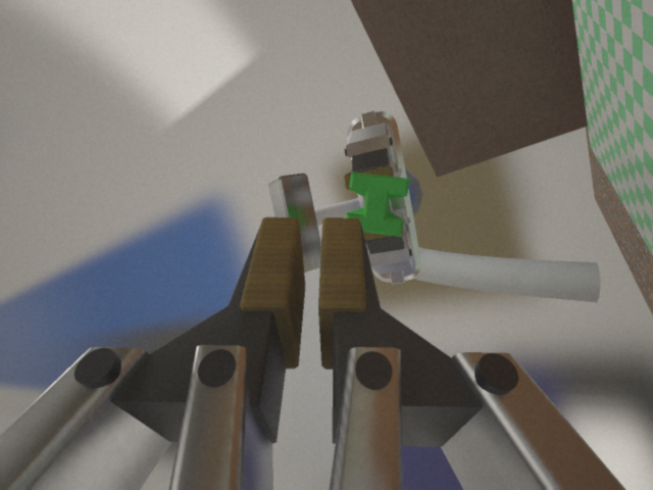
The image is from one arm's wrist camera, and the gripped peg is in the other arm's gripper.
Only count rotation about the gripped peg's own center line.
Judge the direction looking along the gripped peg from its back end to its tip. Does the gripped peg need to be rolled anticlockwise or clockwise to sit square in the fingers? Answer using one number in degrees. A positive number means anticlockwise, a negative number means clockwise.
-18.1

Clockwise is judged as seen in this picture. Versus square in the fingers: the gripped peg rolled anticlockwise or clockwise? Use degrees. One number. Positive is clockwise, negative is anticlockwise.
18.1

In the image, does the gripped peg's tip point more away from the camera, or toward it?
Toward

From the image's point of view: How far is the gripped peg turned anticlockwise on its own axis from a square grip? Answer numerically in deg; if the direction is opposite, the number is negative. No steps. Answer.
-18.1
